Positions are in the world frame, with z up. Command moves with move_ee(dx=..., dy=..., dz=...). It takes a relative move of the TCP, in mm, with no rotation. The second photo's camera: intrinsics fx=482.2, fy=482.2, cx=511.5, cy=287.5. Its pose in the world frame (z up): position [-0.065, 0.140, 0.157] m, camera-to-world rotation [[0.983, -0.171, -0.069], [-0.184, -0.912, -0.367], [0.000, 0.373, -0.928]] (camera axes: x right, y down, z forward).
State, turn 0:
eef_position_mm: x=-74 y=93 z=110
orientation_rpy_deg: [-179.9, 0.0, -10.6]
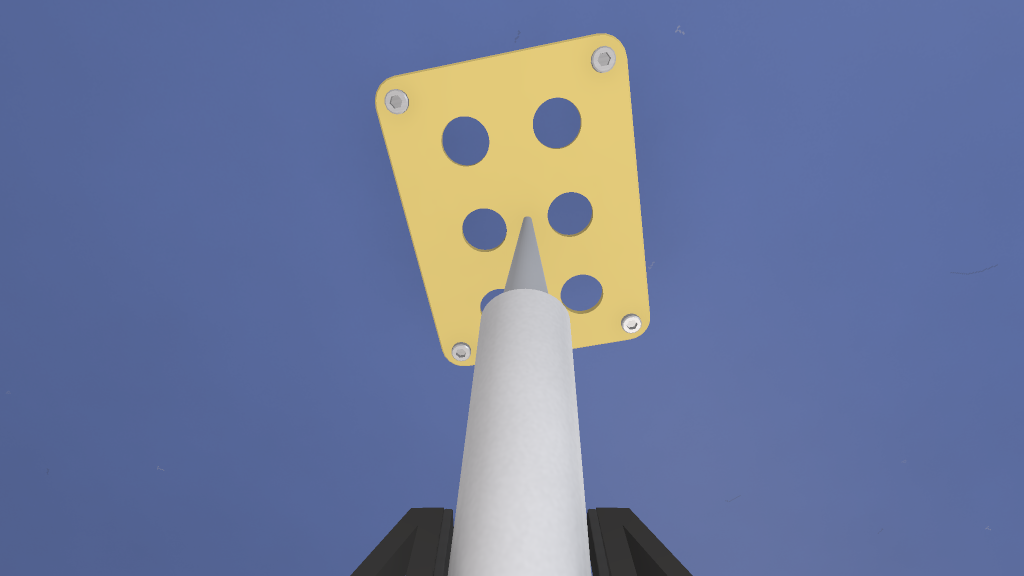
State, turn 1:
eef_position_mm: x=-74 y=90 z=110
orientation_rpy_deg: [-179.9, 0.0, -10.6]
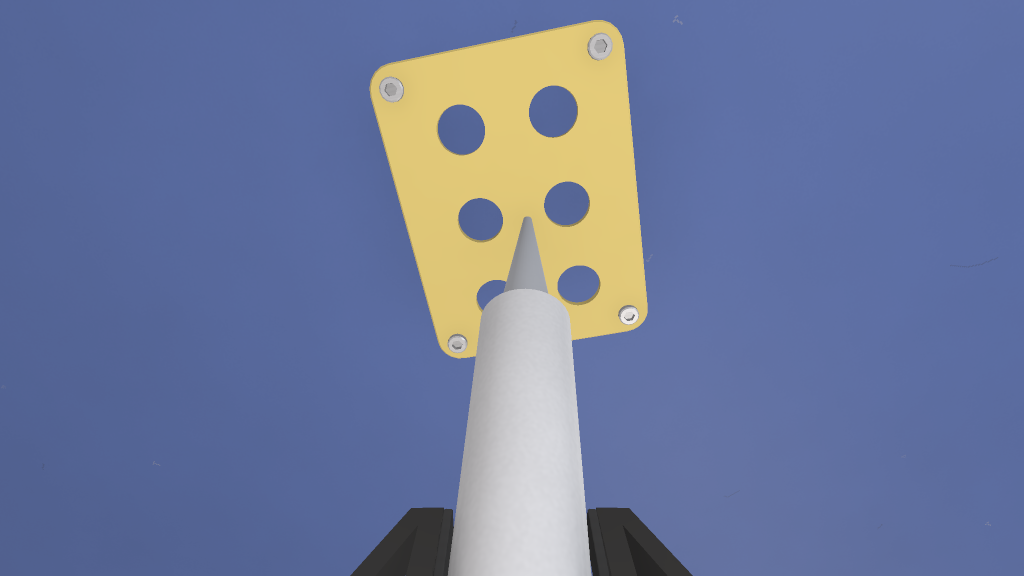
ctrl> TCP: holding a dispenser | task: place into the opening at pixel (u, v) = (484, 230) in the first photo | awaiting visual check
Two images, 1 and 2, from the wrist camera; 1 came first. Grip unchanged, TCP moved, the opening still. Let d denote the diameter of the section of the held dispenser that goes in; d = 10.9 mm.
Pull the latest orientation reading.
[-179.9, 0.0, -10.6]
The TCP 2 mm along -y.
move_ee(dx=0, dy=-2, dz=0)
